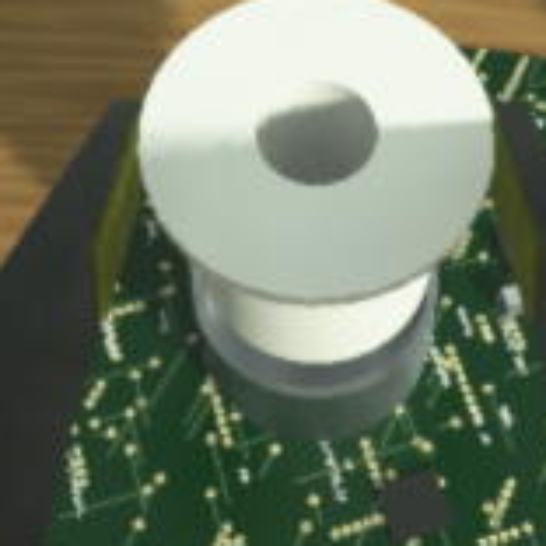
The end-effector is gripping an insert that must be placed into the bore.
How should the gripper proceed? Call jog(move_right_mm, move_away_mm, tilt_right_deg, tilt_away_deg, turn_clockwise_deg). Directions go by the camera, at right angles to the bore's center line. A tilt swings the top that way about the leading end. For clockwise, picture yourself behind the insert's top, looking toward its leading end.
jog(-0.2, -0.1, 0, 0, 0)
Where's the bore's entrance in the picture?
x=315, y=276
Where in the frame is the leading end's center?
x=316, y=252
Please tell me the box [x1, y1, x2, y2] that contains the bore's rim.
[203, 177, 427, 386]
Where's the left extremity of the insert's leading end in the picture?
x=202, y=252
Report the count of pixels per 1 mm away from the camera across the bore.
7.5
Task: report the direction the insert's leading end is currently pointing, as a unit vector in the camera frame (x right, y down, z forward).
[0.00, 0.62, 0.78]
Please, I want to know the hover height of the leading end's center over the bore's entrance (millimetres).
6 mm
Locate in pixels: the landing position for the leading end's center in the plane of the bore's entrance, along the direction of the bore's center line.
x=316, y=275
